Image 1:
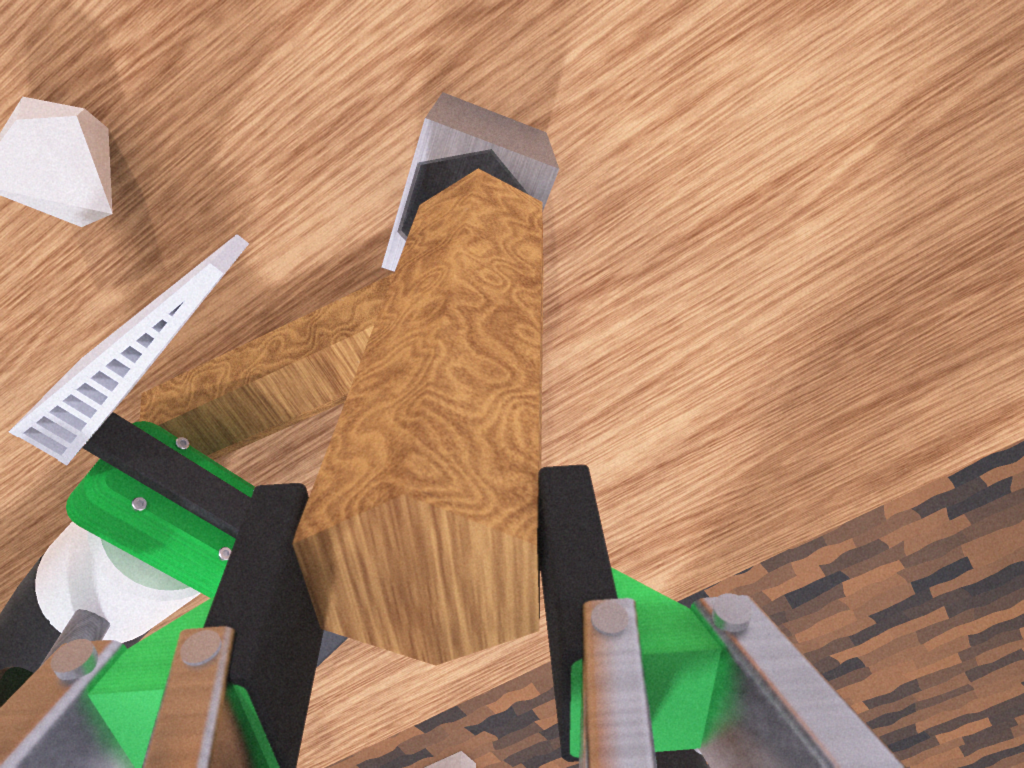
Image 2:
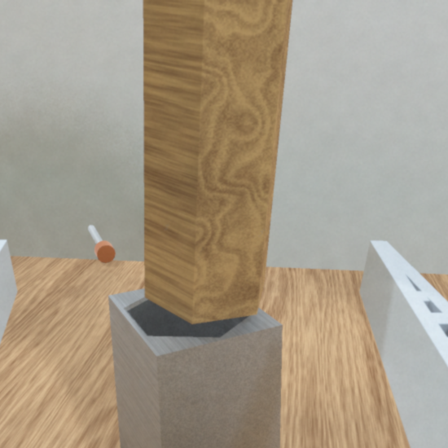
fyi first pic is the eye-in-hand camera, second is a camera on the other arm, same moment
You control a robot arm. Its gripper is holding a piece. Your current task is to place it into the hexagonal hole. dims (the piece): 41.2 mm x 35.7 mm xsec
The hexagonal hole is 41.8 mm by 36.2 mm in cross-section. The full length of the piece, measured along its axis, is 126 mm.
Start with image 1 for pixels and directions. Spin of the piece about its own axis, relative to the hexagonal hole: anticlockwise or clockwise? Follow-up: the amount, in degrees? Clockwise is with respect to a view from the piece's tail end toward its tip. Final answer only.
22° anticlockwise

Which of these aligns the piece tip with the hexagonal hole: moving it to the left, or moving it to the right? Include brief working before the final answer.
Tip at (483, 236), hexagonal hole at (467, 219)
Gap along the axis ≈ 6.5 mm
Pushed straight in, it lands at (483, 230)
Its miss has a component of 17.1 px to the right
Scale that way ≈ 3.28 px/mm
Offset = 17.1 / 3.28 = 5.2 mm
Answer: Left

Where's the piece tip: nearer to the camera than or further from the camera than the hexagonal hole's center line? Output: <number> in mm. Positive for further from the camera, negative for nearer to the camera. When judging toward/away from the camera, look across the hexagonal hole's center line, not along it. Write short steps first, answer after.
Image 1: tip at (483, 236), hexagonal hole at (467, 219)
Image 2: tip at (206, 289), hexagonal hole at (189, 309)
Let g be the gap along the axis, d the offset away from image 1's camera, and s the offset to the right in image 1
s ≈ 5.2 mm
In image 1 it looks 4.0 mm out along the axis: 0.27 g + 0.96 d - 0.04 s = 4.0
In image 2 it looks 6.3 mm out along the axis: 0.91 g - 0.35 d + 0.25 s = 6.3
Solving: g = 6.5 mm, d = 2.6 mm
Answer: 2.6

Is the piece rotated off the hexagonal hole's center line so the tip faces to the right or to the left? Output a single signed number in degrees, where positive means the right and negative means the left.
2

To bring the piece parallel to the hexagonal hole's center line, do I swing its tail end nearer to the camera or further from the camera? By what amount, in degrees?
8° nearer

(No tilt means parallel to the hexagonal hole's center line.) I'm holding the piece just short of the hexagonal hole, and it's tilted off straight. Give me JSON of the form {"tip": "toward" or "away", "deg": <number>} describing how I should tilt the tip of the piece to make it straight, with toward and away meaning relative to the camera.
{"tip": "away", "deg": 8}
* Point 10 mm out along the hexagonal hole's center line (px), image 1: (466, 228)
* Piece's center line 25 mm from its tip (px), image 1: (476, 276)
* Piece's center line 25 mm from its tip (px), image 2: (209, 219)
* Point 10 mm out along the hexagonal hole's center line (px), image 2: (188, 280)
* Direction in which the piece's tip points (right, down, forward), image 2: [-0.03, 0.90, 0.43]
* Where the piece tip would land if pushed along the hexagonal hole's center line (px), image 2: (206, 307)

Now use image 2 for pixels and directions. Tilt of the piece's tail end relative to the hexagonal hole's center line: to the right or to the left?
Right

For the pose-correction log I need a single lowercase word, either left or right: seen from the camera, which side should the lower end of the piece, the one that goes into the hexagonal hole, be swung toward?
right

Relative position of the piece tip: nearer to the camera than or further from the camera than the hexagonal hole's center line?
Further
